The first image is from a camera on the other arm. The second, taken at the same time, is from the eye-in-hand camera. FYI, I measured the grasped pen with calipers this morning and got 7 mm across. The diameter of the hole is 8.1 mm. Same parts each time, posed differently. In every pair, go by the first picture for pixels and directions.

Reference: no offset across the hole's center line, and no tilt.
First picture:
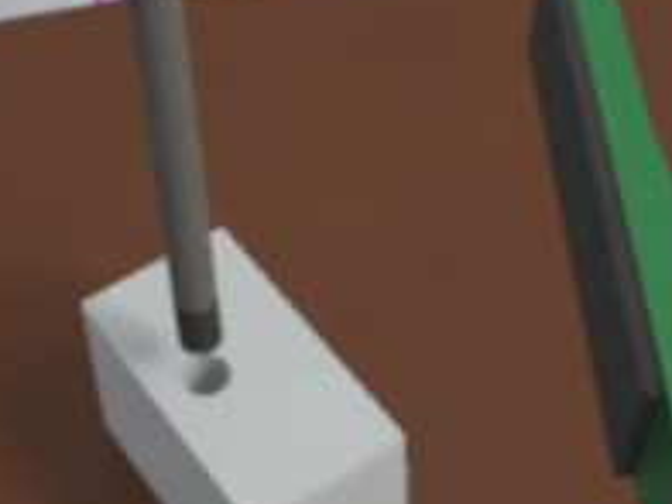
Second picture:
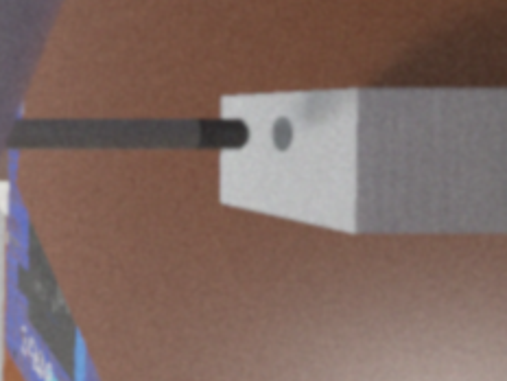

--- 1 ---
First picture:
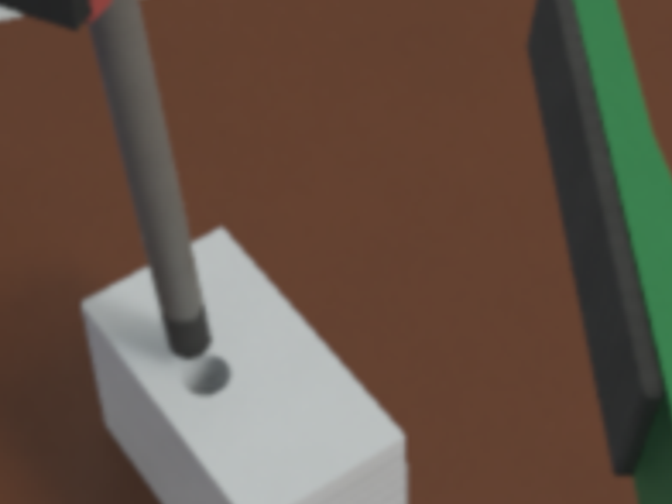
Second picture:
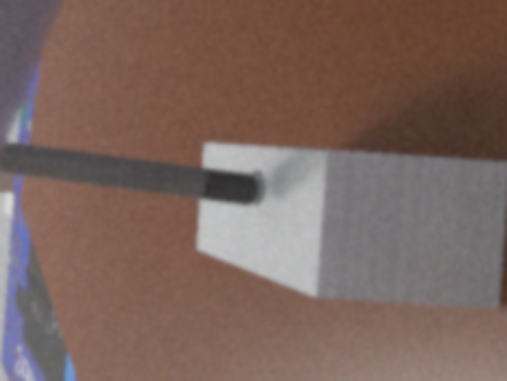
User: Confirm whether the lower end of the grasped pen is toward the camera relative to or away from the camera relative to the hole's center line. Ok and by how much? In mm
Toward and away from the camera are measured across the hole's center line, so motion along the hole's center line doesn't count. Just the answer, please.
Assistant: away, 4 mm
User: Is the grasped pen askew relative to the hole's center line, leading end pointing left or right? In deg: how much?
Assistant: right, 2.9°
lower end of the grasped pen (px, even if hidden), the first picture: [190, 344]
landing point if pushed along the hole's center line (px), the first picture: [192, 355]

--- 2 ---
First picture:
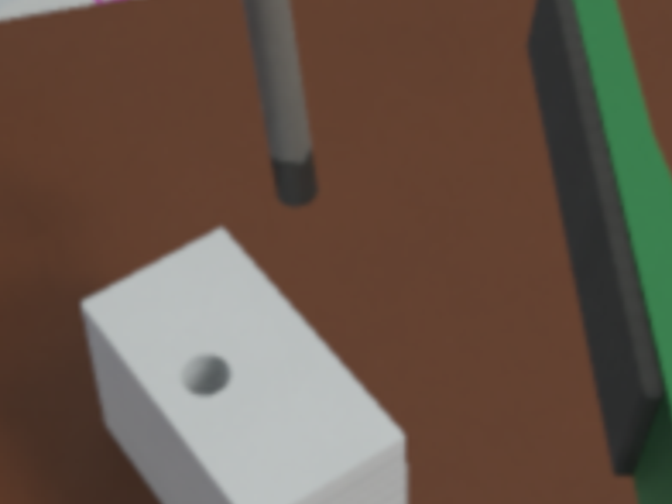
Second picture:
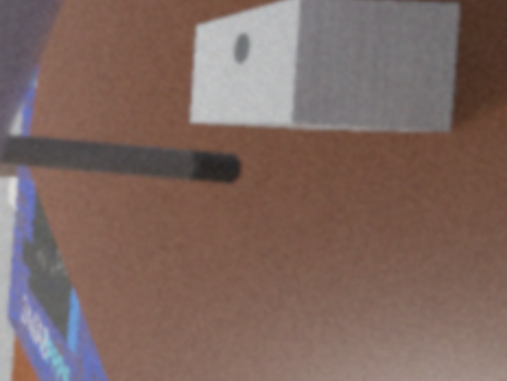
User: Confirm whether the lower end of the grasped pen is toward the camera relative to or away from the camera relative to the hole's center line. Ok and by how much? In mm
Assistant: away, 29 mm
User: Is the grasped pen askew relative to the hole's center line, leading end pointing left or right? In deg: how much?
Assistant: right, 3.5°
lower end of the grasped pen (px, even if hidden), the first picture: [298, 195]
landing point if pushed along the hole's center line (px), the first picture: [300, 226]

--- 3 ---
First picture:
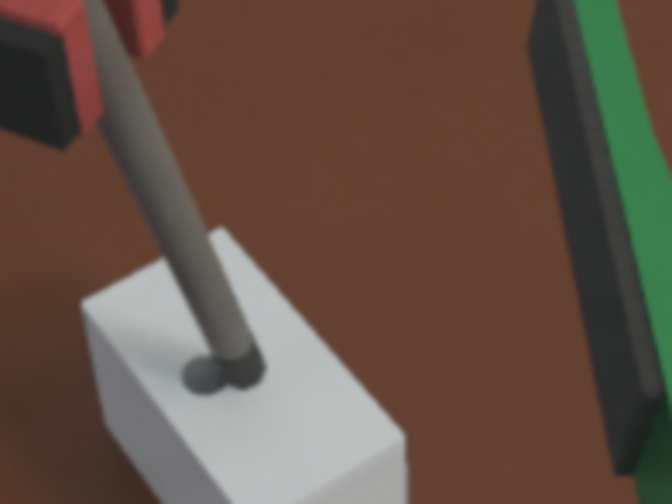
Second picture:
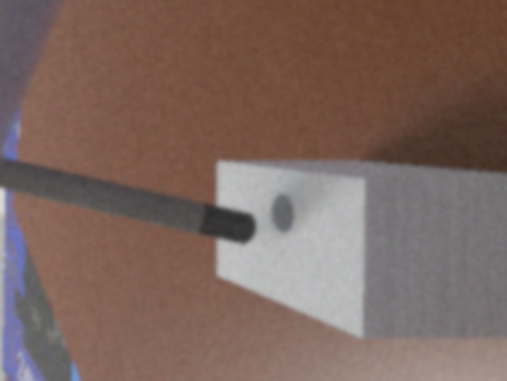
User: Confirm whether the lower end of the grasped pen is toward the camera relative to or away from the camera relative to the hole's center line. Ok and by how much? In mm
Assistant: toward, 3 mm
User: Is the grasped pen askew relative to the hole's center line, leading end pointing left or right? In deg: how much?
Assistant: right, 9.2°
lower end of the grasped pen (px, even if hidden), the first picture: [245, 372]
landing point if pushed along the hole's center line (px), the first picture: [247, 385]

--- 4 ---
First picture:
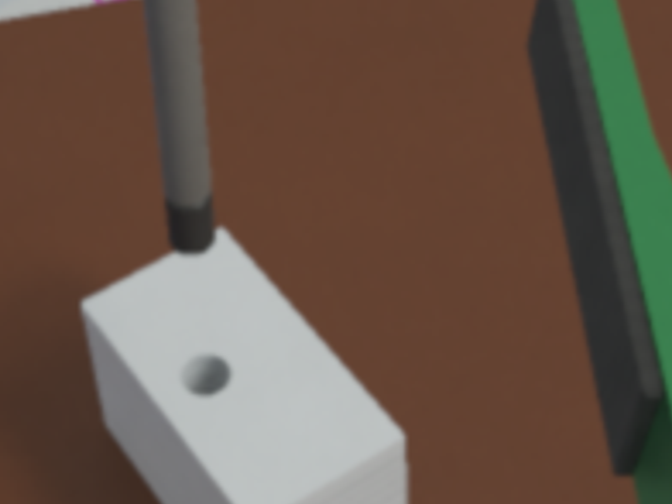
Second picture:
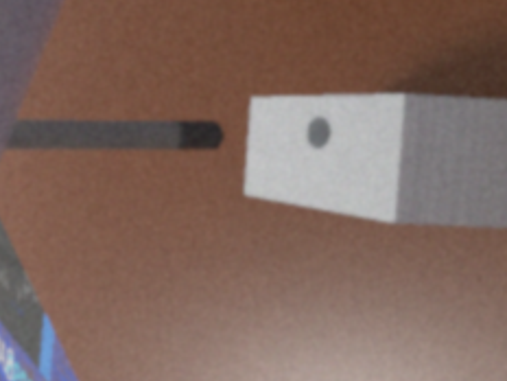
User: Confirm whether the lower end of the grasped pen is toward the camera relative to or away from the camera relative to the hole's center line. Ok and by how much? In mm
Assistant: away, 3 mm
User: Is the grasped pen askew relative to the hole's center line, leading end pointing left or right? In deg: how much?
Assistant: left, 1.6°
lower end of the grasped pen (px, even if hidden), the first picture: [192, 243]
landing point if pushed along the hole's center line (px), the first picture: [208, 358]

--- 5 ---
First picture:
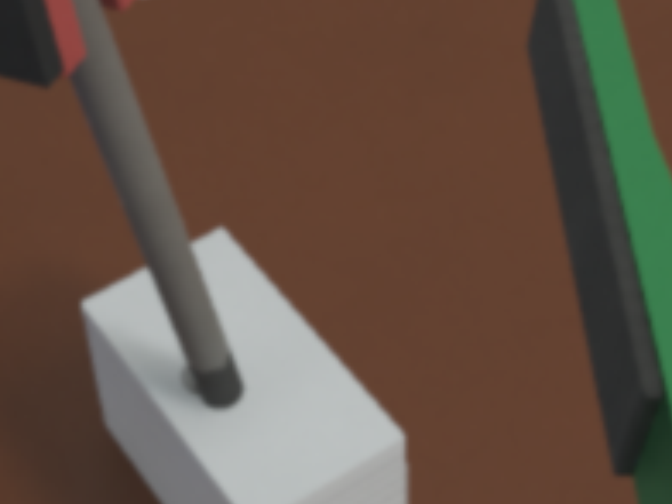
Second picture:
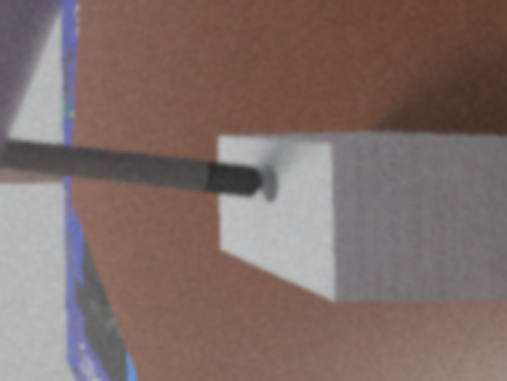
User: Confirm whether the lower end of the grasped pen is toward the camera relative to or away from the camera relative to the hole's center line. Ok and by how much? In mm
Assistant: toward, 4 mm
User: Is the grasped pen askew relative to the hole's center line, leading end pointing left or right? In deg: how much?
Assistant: right, 8.4°
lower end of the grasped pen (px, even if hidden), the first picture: [223, 394]
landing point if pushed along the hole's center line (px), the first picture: [223, 396]
